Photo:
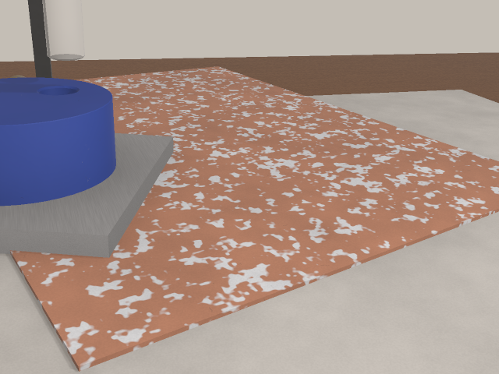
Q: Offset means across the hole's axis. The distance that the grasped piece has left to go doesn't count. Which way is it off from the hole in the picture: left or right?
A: Right
